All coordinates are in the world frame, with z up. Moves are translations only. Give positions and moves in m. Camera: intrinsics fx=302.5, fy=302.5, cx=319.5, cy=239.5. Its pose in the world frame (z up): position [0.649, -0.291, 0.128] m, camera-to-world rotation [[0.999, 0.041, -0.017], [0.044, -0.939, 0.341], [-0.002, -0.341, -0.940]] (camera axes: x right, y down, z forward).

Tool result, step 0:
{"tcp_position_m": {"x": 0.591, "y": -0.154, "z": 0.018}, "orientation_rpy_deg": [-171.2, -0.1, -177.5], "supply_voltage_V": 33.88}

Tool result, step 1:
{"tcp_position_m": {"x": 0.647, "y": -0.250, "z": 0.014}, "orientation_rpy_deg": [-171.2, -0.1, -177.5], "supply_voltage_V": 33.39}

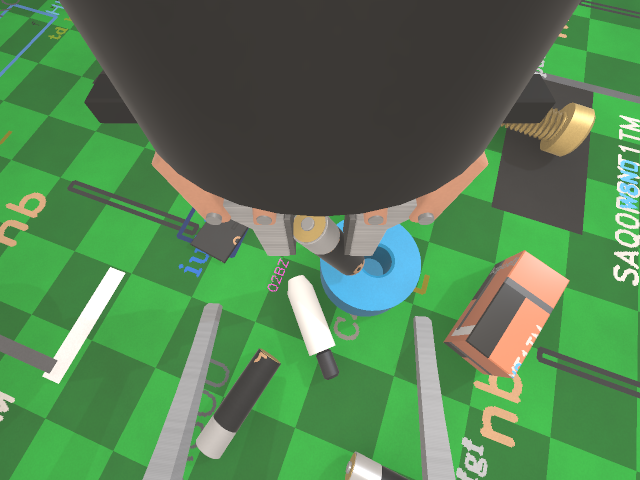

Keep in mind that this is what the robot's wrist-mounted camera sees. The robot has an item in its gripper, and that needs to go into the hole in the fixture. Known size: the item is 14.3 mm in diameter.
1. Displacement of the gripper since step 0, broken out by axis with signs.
{"x": 0.056, "y": -0.096, "z": -0.004}
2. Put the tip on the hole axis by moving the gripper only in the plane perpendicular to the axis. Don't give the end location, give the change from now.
{"x": 0.014, "y": 0.003, "z": 0.000}
